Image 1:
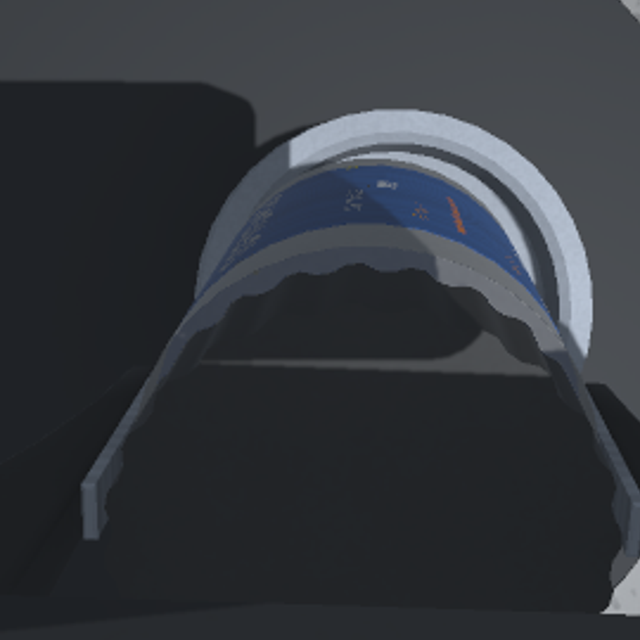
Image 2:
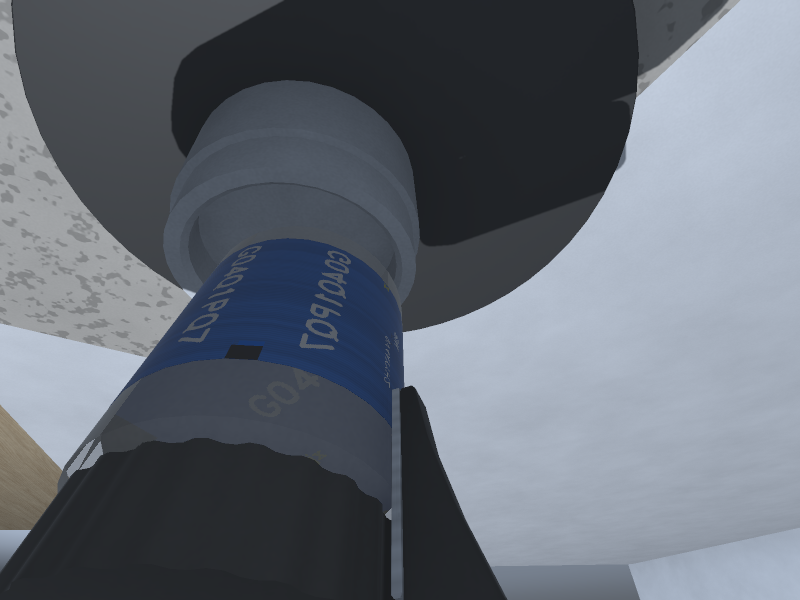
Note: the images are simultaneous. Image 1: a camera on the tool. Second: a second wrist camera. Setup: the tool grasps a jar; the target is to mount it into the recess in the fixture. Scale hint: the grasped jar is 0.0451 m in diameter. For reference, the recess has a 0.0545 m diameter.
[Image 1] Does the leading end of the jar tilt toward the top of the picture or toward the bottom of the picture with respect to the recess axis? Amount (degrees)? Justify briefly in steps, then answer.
Leading end at (373, 306)
50 mm back along its center line: (367, 457)
If it were straight, that would be at (415, 308)
The difference has a component of 150.0 px toward the bottom of the picture
At about 10.12 px/mm, that's 150.0 / 10.12 = 14.8 mm
Its tail end leans asin(14.8 / 50) = 17° that way, so its leading end points toward the top of the picture
Final answer: Up, 17°
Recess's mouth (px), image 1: (400, 306)
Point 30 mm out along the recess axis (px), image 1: (425, 306)
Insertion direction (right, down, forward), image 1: [-0.11, 0.02, 0.99]
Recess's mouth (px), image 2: (296, 273)
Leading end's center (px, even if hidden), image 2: (309, 309)
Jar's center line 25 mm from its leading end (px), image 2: (286, 382)
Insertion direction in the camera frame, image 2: [-0.05, -0.77, 0.64]
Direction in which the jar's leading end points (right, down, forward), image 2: [-0.01, -0.54, 0.84]
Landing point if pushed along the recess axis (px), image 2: (314, 266)
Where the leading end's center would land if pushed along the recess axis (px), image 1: (365, 306)
